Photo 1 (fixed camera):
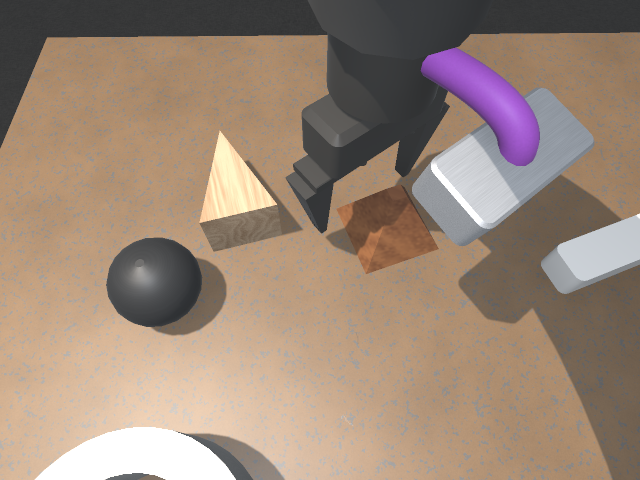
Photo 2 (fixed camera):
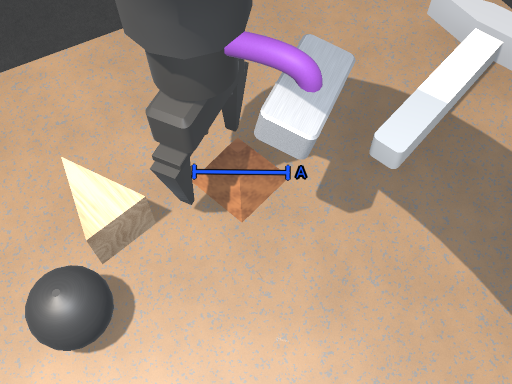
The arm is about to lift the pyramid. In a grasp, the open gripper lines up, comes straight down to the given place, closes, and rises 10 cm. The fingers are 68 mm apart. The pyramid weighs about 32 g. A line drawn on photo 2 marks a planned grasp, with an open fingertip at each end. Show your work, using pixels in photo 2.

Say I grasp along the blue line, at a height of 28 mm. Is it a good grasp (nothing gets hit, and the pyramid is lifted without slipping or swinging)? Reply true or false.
Open fingertips: (194, 171) and (287, 172)
Way in: clear.
The fingers overlap it by 15 mm from their tips.
They meet a corner or a slope.
That's too steep for friction to hold.
Answer: false
